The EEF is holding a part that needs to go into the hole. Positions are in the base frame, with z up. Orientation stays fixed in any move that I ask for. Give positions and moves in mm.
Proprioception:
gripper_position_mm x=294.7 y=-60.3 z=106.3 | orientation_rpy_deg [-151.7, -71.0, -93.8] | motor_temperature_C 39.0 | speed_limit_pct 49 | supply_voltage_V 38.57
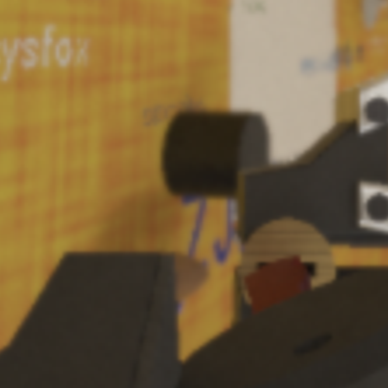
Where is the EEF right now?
x=294.7 y=-60.3 z=106.3
